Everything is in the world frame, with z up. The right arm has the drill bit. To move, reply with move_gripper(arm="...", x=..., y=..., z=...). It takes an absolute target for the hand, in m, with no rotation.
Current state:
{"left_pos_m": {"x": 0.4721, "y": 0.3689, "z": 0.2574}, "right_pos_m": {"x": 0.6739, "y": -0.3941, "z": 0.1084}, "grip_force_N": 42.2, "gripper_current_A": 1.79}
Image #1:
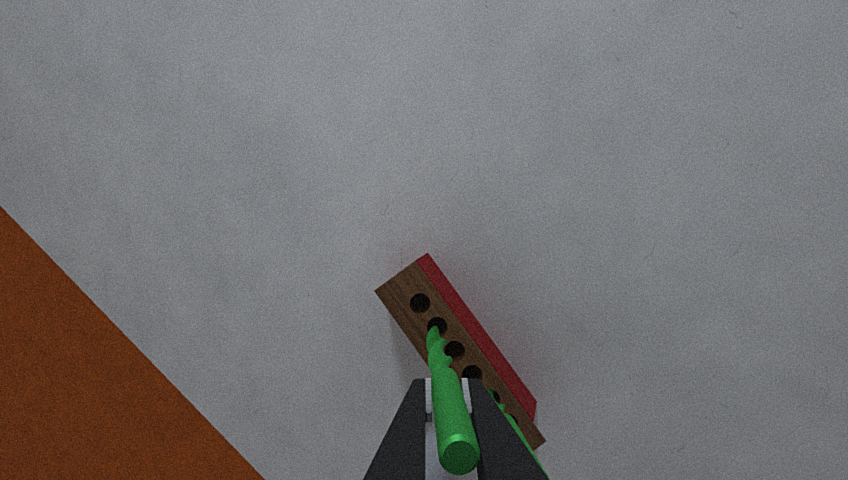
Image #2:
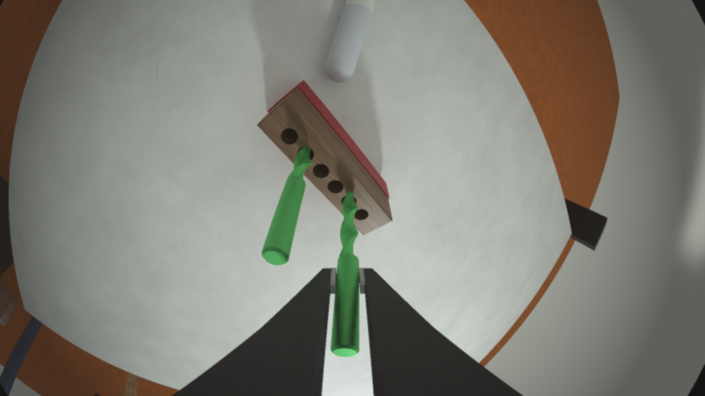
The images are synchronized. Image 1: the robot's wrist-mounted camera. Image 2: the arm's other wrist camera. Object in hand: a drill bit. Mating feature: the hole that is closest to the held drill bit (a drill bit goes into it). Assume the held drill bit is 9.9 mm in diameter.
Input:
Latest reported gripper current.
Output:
1.79 A
